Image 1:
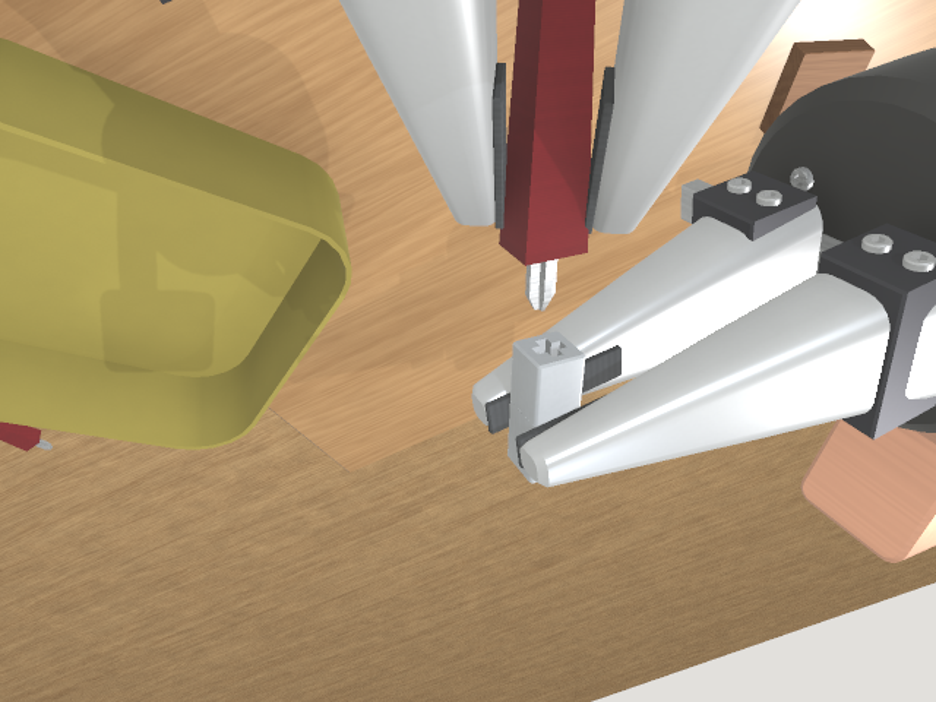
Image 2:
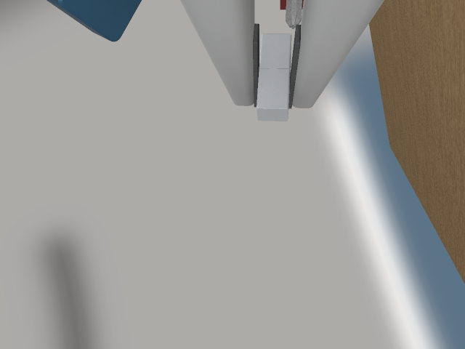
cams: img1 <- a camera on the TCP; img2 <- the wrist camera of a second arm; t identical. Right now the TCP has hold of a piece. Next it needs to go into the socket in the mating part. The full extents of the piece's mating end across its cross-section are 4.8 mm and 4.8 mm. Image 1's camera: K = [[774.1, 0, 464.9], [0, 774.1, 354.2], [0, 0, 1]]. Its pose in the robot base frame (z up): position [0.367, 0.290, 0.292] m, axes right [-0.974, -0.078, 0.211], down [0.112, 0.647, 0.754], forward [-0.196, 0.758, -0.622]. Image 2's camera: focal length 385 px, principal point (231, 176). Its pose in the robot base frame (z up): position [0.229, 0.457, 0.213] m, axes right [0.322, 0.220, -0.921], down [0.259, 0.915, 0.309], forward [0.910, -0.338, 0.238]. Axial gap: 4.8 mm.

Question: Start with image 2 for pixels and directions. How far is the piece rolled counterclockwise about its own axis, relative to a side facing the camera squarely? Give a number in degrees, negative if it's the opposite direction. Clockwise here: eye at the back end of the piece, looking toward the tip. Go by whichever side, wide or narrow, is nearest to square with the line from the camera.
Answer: 0

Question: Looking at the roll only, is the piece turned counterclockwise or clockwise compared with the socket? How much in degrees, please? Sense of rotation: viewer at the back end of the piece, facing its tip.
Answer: clockwise, 1°

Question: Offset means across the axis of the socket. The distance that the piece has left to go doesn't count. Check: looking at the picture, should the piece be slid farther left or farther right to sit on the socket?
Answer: Farther left

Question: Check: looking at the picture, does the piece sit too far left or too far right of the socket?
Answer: Too far right

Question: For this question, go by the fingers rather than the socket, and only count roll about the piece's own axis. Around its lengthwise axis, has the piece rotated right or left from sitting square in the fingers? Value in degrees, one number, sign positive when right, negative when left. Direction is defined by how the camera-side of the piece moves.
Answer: 31

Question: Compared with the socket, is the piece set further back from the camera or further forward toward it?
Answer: Further forward

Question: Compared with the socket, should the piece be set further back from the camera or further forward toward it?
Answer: Further back

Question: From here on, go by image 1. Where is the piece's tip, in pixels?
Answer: (539, 308)

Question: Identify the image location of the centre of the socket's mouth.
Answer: (549, 347)

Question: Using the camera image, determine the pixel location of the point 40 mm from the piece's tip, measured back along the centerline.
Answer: (553, 50)

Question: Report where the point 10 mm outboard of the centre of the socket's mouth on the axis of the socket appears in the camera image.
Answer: (553, 292)

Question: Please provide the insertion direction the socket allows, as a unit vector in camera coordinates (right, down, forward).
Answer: [-0.01, 0.85, 0.53]

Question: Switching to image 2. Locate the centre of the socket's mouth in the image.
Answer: (276, 42)

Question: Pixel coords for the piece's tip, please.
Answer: (293, 26)

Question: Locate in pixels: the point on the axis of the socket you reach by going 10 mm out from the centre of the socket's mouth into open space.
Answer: (277, 13)

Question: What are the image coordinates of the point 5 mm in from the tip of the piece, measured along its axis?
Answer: (293, 12)

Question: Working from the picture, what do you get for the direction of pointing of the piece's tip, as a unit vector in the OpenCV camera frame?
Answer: [-0.08, 0.96, -0.26]

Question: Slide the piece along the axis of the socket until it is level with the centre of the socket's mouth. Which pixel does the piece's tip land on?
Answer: (292, 40)

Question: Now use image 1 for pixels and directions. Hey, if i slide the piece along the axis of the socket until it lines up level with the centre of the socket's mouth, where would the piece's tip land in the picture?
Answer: (537, 333)
